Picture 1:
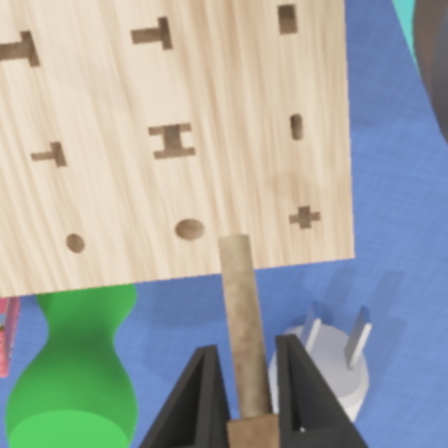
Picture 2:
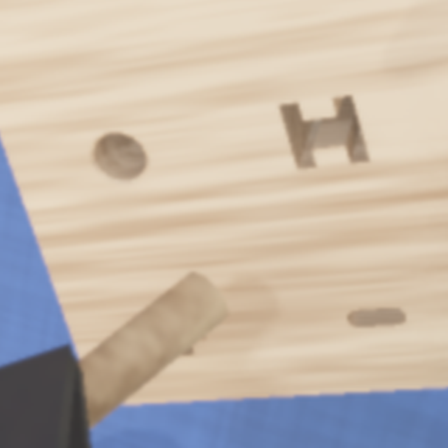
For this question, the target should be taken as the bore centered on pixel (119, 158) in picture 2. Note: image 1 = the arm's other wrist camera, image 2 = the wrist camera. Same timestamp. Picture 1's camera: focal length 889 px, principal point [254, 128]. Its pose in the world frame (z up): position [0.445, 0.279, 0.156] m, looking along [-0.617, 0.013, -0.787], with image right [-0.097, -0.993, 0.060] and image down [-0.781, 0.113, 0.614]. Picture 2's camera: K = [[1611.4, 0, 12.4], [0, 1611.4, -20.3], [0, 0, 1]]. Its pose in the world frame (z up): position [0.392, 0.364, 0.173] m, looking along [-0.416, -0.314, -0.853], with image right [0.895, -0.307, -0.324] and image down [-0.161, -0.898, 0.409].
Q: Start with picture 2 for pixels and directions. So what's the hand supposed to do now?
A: Swing the gripped peg's back end 25° right and 23° closer to the camera, pivoting on its tip. Shift the gripped peg 0.013 m left and 0.001 m closer to the camera. Then guide it straight in.
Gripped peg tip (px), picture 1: [233, 237]
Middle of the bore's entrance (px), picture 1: [189, 230]
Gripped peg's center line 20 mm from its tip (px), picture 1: [250, 364]
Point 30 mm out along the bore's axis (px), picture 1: [190, 368]
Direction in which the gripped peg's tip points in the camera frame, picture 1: [-0.14, -0.94, 0.32]
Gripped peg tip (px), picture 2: [206, 296]
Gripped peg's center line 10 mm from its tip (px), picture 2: [128, 359]
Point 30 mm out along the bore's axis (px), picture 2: [23, 339]
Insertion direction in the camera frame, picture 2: [0.32, -0.41, 0.85]
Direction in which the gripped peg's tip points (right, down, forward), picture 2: [0.75, -0.46, 0.48]
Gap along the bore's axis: 0.013 m
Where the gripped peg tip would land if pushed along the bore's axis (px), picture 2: [235, 221]
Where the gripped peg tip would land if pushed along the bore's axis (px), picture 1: [230, 185]

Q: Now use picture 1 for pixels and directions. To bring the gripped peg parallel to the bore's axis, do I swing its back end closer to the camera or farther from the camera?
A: Closer

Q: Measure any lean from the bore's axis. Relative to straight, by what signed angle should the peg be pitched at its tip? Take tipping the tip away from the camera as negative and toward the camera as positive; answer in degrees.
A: -33°

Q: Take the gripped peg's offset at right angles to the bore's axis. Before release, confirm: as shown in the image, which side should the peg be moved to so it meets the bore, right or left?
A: Left

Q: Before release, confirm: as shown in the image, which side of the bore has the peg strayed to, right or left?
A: Right
